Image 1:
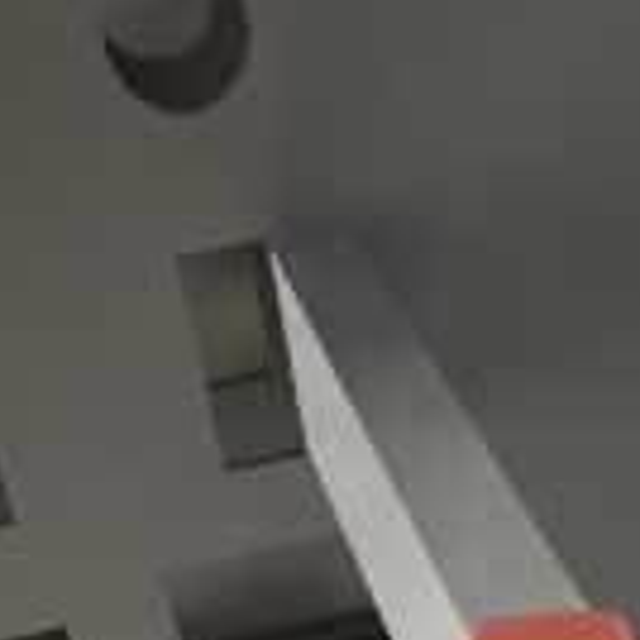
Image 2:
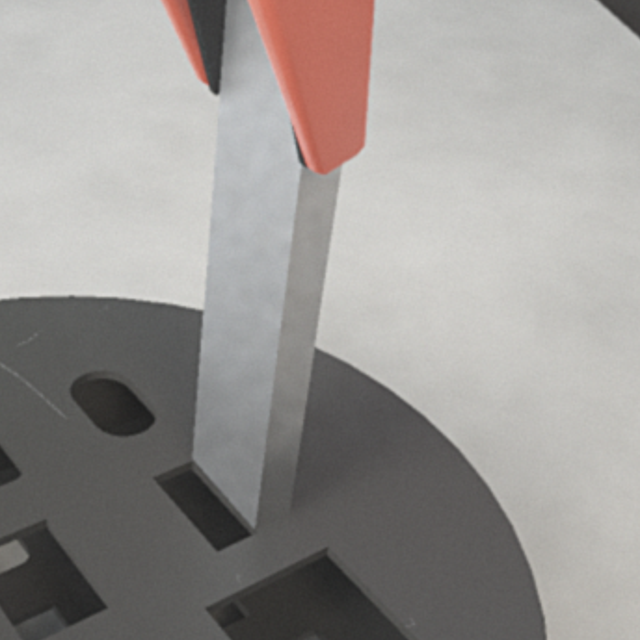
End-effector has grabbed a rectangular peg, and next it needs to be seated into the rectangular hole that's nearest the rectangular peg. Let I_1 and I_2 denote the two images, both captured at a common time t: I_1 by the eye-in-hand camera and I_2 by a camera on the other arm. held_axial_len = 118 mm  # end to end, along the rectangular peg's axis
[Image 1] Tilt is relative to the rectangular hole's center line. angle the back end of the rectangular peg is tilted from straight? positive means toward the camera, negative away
-2.0°
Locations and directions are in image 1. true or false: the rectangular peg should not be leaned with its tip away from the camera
false
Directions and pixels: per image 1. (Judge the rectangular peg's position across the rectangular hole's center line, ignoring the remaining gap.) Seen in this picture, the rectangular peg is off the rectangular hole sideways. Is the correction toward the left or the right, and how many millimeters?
Toward the left, 9.4 mm
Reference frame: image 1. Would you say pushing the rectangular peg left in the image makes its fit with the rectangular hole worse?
No
